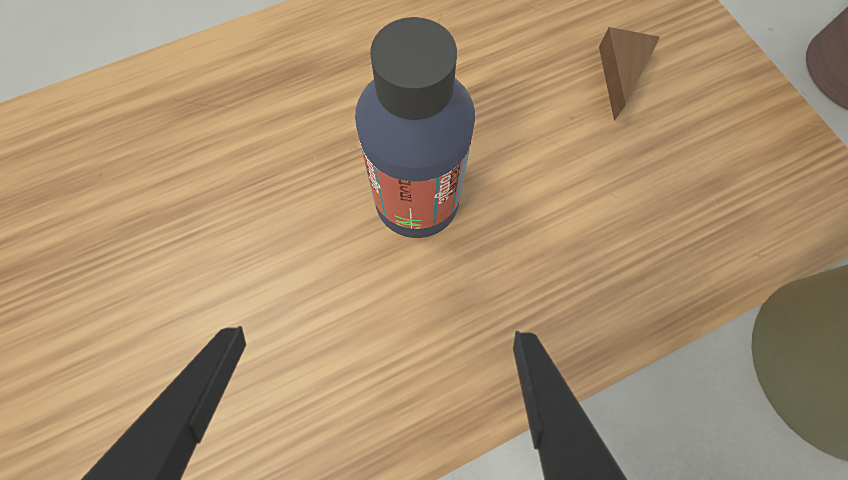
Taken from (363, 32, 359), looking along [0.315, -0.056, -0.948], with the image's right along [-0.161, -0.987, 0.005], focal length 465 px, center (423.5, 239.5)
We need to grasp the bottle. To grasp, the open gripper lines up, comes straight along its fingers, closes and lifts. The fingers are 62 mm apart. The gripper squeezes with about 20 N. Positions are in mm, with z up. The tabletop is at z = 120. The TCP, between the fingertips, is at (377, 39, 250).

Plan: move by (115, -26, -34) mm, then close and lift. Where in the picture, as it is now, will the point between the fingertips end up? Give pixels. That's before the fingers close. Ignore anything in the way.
(416, 35)

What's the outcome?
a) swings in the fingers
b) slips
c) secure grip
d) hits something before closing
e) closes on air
c

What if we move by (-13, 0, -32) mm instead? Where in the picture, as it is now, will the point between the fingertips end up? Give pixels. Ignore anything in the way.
(394, 396)

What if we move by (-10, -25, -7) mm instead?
(491, 367)
